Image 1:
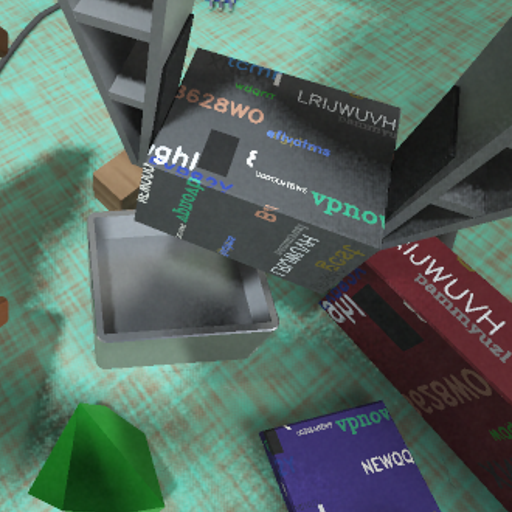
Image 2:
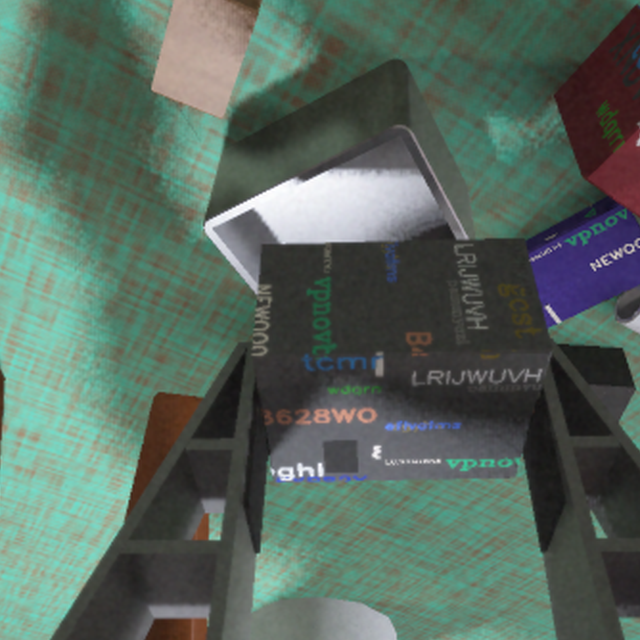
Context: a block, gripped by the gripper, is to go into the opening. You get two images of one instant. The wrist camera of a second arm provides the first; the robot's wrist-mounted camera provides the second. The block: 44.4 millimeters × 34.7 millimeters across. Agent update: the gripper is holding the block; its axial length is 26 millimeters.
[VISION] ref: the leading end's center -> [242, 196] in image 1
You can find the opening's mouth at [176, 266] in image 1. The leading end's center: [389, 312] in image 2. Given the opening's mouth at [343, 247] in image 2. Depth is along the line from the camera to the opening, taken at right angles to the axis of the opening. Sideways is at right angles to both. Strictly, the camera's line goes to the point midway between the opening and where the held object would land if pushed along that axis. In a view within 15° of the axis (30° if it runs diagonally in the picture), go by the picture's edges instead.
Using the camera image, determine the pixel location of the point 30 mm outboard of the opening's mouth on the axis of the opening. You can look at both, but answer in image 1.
[193, 215]

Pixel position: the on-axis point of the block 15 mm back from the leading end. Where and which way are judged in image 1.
[261, 163]

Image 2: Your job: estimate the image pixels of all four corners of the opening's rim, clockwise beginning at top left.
[211, 228], [400, 135], [470, 265], [298, 334]

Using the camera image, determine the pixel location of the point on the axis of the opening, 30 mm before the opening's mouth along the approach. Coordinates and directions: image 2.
[339, 339]

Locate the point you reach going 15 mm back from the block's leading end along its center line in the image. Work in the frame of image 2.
[393, 373]

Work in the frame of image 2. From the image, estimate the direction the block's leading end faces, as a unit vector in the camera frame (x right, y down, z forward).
[0.00, -0.77, 0.64]

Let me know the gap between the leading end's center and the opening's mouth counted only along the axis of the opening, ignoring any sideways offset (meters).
0.0318 m

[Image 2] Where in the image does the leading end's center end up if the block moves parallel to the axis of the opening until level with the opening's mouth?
[387, 213]

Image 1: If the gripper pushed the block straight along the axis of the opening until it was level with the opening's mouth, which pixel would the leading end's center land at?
[216, 253]

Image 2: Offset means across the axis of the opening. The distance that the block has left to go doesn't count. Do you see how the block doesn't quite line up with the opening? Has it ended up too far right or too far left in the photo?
It's ended up too far right.

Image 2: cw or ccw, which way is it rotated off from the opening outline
cw

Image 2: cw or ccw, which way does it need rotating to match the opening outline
ccw

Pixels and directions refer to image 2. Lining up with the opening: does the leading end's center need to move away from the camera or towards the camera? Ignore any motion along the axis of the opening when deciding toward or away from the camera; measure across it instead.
away

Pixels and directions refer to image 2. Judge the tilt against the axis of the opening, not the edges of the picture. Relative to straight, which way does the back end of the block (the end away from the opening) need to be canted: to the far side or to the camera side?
Camera side

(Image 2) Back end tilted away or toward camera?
away

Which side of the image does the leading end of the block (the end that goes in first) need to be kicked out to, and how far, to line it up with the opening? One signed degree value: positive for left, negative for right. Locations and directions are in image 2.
-2°

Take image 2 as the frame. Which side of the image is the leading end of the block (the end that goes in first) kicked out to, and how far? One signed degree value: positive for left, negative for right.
2°
